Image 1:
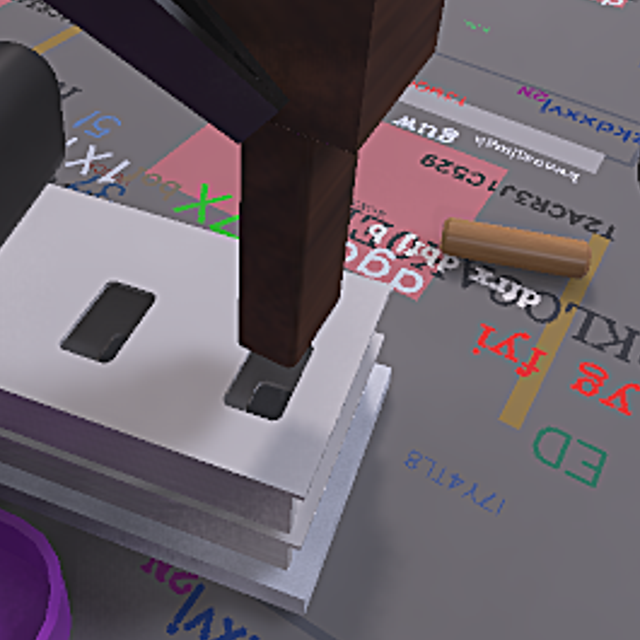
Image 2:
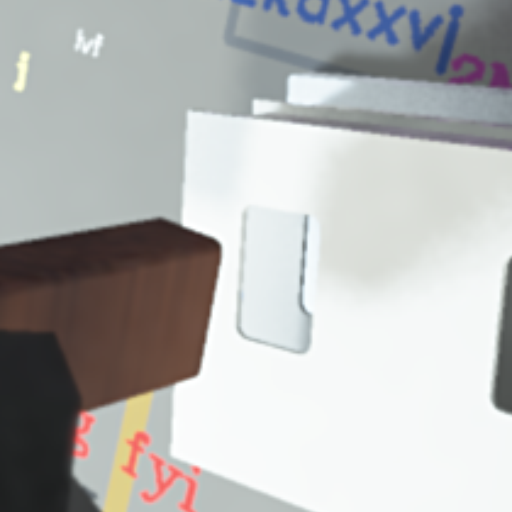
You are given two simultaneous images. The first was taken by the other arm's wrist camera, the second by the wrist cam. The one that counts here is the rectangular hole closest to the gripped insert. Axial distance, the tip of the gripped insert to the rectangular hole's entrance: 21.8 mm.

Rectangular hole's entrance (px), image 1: (269, 372)
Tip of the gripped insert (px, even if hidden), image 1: (290, 320)
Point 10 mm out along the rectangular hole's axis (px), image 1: (270, 346)
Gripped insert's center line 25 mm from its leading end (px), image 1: (295, 247)
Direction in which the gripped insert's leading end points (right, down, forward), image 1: [-0.09, 0.76, 0.64]
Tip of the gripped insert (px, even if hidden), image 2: (179, 296)
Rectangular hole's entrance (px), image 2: (275, 279)
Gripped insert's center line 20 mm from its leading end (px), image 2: (100, 315)
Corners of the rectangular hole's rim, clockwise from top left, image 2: (242, 202), (320, 217), (310, 358), (234, 336)
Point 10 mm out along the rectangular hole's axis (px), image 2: (243, 289)
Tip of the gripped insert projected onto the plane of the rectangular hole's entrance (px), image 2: (252, 273)
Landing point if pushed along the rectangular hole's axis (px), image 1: (287, 378)
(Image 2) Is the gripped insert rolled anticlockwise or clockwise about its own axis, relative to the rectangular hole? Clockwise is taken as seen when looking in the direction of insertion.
Clockwise
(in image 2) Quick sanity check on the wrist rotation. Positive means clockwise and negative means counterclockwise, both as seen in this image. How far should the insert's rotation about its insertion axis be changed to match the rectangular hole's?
-7°
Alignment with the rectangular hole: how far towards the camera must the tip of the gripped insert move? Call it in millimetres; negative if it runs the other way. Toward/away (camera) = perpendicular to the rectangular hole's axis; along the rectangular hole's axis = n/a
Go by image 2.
+4
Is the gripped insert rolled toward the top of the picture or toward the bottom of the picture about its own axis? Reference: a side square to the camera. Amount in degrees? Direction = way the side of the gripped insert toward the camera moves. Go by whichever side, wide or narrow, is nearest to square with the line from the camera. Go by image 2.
31° down
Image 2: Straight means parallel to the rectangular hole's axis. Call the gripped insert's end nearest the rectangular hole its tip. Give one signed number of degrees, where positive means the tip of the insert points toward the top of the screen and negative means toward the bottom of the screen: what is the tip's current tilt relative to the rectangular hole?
-3
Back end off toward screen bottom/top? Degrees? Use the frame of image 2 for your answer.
Toward screen top, 3°
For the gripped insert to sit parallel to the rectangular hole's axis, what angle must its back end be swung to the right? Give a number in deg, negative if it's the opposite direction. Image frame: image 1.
-1
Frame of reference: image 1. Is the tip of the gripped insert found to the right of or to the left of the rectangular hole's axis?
Right
